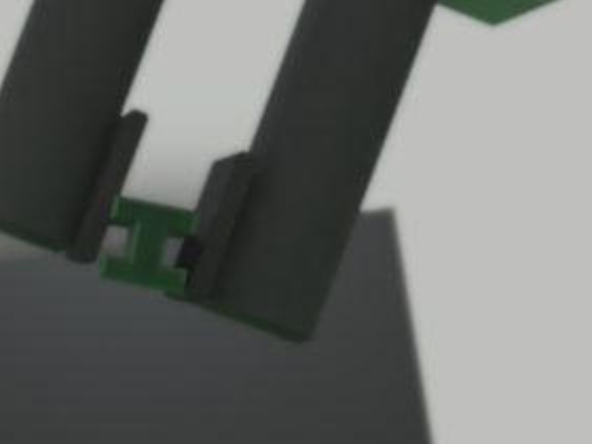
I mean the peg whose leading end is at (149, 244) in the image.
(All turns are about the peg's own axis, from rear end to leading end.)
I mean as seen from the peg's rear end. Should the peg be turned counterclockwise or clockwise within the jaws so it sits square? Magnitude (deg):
counterclockwise, 9°
